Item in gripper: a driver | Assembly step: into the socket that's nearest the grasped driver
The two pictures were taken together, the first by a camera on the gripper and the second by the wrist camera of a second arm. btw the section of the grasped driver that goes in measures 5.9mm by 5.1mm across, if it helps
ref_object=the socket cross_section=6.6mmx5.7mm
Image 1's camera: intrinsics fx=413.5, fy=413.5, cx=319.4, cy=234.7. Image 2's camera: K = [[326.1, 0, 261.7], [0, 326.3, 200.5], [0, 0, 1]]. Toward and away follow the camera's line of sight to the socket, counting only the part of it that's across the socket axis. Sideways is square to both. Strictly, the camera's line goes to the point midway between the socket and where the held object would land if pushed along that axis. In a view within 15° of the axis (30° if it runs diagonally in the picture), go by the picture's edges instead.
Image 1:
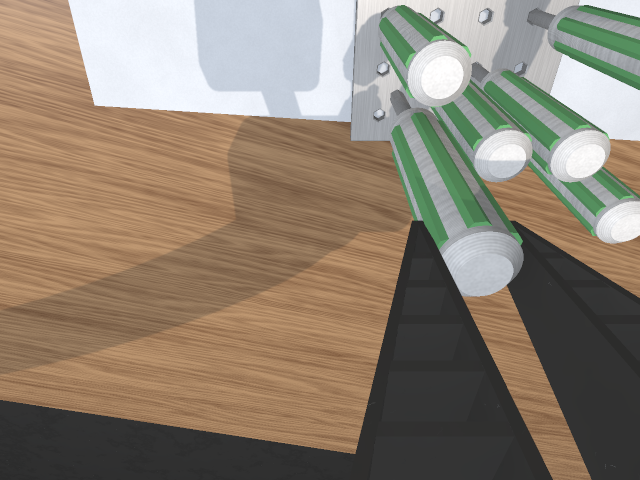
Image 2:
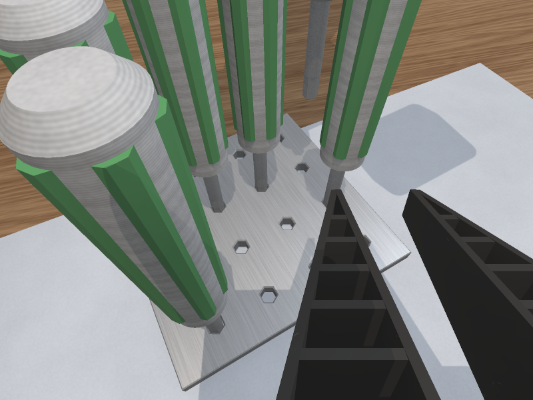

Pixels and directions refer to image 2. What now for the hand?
It's lined up and straight, so guide it straight in.
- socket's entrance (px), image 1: [383, 69]
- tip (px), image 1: [396, 96]
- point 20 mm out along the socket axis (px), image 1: [388, 80]
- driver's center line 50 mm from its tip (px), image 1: [420, 144]
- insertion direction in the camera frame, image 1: [0.00, -0.58, 0.81]
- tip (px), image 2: [309, 95]
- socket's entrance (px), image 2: [301, 167]
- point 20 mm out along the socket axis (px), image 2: [305, 138]
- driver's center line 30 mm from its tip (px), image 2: [318, 15]
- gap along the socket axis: 43.3 mm
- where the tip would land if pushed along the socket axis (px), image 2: [301, 167]
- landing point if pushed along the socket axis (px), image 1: [383, 69]
